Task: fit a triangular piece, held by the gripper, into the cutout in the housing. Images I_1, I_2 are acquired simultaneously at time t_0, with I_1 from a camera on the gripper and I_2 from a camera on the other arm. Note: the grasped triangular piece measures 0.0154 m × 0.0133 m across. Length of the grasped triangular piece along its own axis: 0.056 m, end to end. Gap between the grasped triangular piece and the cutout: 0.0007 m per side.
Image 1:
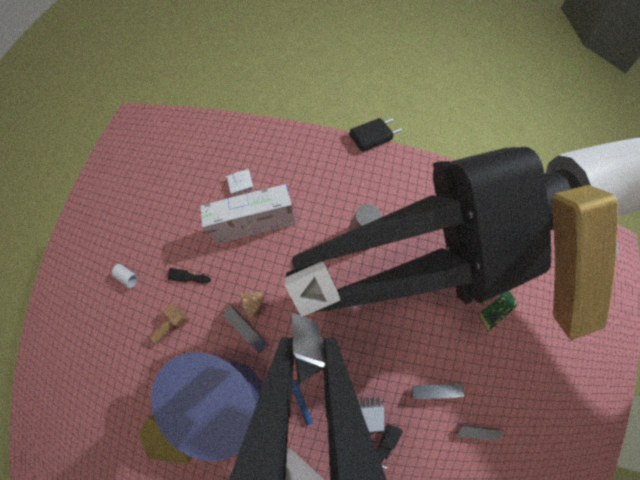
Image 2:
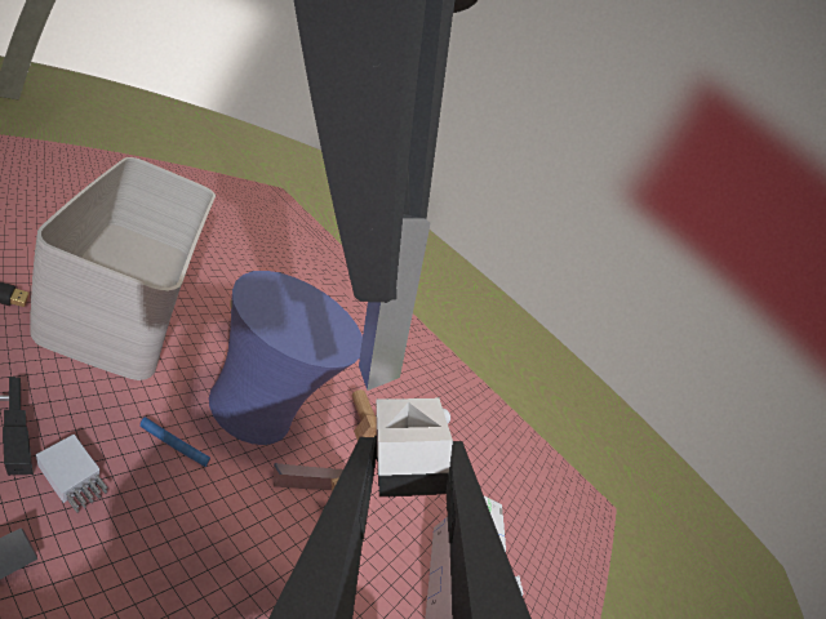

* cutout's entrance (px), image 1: x=312, y=293
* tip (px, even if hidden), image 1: x=301, y=323
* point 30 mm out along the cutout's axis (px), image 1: x=316, y=316
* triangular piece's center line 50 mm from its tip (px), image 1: x=306, y=362
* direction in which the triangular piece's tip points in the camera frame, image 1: [-0.10, -0.06, 0.99]
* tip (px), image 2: x=374, y=380
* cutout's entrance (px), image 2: x=411, y=418
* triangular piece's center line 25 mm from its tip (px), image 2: x=385, y=314
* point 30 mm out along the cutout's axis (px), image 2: x=415, y=333
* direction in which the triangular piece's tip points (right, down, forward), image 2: [-0.18, 0.91, 0.37]
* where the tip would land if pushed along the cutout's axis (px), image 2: x=374, y=398
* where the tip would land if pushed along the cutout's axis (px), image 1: x=301, y=317

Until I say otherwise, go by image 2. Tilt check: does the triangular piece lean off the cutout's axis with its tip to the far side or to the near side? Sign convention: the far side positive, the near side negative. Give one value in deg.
4

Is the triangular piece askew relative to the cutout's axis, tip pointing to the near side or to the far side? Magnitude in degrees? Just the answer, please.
far side, 4°

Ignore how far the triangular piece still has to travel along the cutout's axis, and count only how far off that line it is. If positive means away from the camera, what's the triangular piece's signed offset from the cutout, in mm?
+12 mm

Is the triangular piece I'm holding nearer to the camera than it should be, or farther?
It's farther than it should be.

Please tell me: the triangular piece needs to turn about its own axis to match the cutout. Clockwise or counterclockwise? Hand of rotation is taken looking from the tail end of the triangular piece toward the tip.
clockwise

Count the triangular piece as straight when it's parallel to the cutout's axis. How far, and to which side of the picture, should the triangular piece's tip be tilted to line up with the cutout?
8° to the right

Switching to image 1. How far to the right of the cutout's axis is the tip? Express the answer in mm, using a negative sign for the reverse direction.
-8

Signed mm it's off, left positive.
8 mm
